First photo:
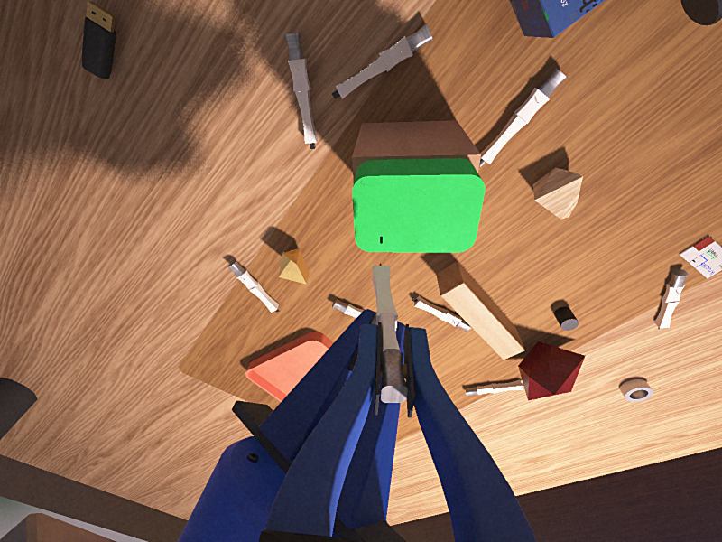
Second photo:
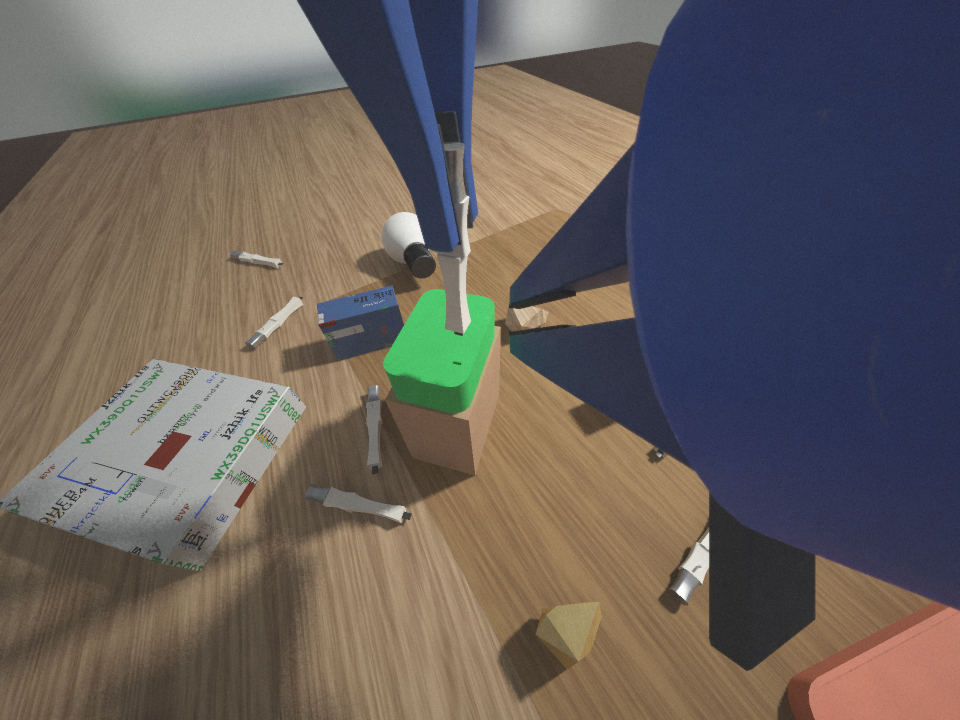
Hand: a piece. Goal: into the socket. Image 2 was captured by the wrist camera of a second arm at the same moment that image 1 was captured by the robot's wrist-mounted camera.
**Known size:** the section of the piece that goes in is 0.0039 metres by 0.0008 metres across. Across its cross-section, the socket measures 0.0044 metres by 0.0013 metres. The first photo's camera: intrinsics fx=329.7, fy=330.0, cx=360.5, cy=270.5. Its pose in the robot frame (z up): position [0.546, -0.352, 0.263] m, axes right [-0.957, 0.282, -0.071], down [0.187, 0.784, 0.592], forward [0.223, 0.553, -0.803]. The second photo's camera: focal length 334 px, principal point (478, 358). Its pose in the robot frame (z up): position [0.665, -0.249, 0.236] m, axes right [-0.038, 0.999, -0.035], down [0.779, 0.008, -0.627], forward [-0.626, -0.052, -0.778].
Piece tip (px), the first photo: (380, 266)
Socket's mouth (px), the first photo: (381, 239)
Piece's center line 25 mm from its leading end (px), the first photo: (384, 301)
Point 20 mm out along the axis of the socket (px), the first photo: (380, 262)
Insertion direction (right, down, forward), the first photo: [0.07, -0.59, 0.80]
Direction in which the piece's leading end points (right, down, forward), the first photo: [-0.02, -0.59, 0.80]
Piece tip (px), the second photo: (458, 334)
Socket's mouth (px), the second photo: (456, 363)
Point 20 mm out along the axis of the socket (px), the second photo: (452, 333)
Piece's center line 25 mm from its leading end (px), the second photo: (455, 282)
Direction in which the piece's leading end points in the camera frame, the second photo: [0.01, 0.69, 0.72]
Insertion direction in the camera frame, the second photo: [0.04, 0.63, 0.78]
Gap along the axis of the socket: 19.9 mm
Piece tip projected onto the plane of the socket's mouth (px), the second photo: (462, 364)
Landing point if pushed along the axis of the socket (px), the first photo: (381, 244)
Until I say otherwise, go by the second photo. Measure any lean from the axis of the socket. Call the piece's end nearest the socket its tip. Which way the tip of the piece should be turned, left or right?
It should be turned to the right.
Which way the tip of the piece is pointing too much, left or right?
It points too much to the left.
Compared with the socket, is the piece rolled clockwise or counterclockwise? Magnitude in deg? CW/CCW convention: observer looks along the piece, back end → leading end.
Unclear from this view: probably between 25° clockwise and 7° counterclockwise. A closer look or another angle would help.
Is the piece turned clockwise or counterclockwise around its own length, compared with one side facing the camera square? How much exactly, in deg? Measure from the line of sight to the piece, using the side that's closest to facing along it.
Unclear from this view: probably between 48° clockwise and 12° clockwise. A closer look or another angle would help.
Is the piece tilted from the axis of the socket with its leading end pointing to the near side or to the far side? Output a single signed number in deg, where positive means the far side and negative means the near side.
-4
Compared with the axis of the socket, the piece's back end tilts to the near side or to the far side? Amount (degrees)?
4° to the far side
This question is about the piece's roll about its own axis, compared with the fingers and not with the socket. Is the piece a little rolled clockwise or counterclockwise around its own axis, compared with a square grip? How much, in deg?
Unclear from this view: probably between 27° clockwise and 6° counterclockwise. I'd look again from closer, or from another side.
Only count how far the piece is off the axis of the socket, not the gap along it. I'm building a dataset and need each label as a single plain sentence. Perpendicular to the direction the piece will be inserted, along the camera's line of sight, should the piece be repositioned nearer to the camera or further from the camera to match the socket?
It should be repositioned further from the camera.
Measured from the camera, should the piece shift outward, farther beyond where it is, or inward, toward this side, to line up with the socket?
Outward
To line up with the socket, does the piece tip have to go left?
Yes
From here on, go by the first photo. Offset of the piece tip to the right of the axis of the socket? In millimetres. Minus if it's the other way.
0.1
